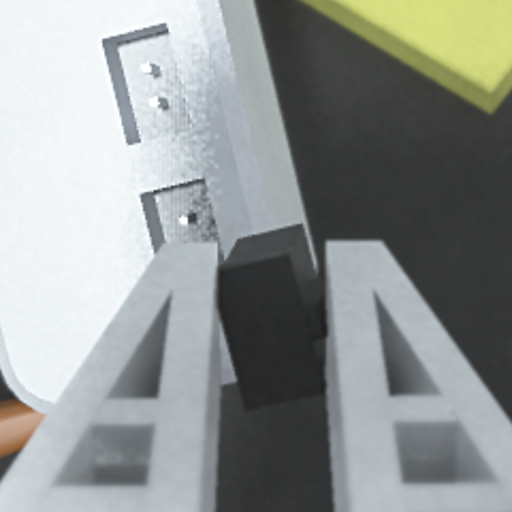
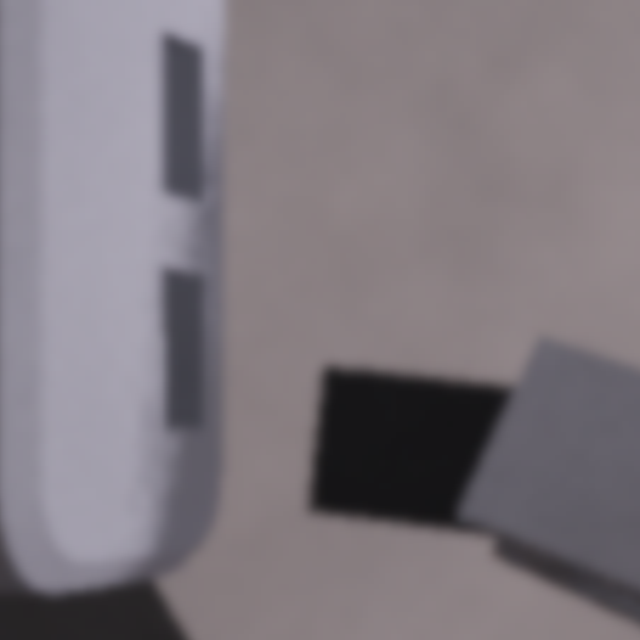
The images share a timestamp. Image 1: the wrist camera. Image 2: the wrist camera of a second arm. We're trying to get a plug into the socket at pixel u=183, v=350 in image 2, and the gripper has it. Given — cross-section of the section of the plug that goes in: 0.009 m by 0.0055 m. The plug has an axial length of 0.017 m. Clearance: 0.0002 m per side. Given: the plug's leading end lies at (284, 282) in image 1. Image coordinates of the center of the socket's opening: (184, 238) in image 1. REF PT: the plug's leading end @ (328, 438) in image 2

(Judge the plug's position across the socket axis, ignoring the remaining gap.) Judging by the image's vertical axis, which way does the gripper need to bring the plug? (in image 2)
Up

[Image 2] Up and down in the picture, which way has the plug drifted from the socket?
Down

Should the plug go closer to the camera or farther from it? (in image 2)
Closer

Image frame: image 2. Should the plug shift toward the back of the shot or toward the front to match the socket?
Toward the front

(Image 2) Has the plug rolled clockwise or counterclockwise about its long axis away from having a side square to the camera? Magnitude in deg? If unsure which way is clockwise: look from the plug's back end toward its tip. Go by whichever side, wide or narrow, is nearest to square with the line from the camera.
Counterclockwise, 2.9 degrees

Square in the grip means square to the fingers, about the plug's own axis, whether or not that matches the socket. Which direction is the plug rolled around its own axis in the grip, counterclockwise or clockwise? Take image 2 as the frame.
Counterclockwise

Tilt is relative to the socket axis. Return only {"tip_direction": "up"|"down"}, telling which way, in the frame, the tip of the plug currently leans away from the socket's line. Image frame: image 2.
{"tip_direction": "up"}

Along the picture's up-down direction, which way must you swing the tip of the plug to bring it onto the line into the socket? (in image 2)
Downward
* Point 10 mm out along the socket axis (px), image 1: (164, 248)
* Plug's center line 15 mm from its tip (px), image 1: (268, 328)
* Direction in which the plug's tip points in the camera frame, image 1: [0.10, -0.22, 0.97]
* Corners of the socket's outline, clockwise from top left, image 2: (162, 267), (203, 274), (203, 430), (162, 430)
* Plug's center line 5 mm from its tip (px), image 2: (406, 447)
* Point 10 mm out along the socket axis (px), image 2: (347, 349)
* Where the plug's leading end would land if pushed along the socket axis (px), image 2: (237, 438)
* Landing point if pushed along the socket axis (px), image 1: (291, 275)
